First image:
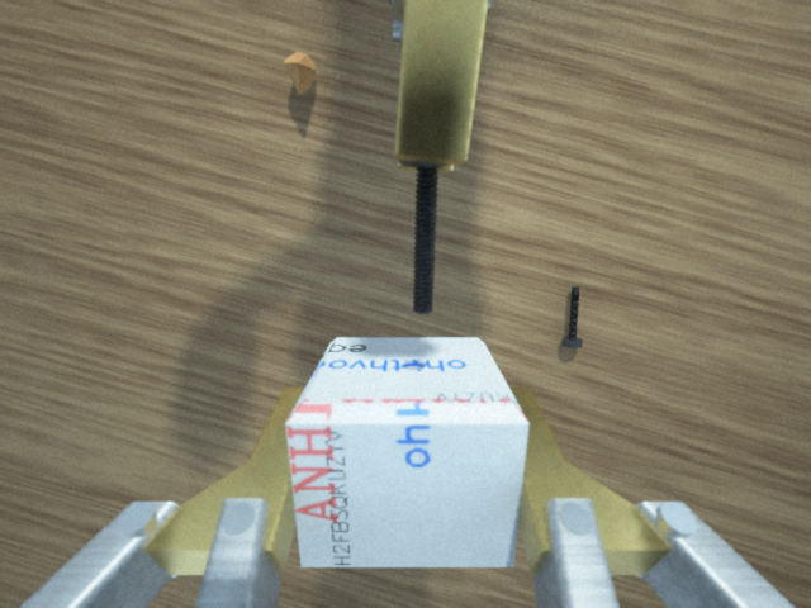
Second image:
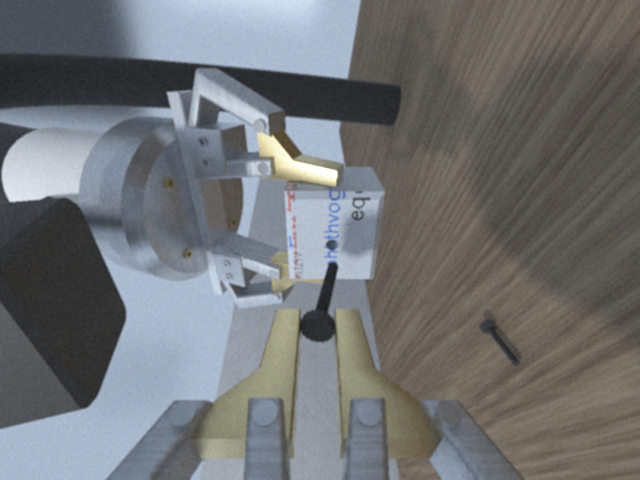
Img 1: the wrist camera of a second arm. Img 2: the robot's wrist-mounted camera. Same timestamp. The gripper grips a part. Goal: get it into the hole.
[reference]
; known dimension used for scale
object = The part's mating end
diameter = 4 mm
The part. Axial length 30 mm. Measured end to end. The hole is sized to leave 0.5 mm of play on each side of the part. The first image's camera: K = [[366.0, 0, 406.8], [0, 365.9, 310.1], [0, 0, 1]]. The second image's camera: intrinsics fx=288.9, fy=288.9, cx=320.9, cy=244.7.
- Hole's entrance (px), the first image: (413, 364)
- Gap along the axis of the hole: 11.8 mm
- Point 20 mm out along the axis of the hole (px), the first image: (414, 269)
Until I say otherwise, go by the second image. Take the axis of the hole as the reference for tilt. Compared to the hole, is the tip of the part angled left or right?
Right.
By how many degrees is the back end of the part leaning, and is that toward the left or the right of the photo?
11°, toward the left.
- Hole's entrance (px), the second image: (332, 244)
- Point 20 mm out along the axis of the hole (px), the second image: (334, 276)
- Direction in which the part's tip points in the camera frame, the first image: [-0.01, 0.89, 0.46]
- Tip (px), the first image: (422, 310)
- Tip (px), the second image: (333, 266)
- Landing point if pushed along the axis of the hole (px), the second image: (332, 248)
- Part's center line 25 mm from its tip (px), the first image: (427, 176)
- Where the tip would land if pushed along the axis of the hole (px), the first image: (422, 364)
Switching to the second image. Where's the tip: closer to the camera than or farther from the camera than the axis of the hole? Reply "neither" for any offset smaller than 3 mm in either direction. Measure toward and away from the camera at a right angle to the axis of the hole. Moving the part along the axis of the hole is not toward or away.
neither
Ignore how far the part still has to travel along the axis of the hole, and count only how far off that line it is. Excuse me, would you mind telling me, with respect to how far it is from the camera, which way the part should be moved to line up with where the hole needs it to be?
Nearer the camera
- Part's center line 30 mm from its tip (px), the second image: (316, 329)
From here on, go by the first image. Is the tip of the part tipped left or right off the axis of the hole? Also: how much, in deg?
Left, 1 degree
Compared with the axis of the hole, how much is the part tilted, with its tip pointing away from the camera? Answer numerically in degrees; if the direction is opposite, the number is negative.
+11
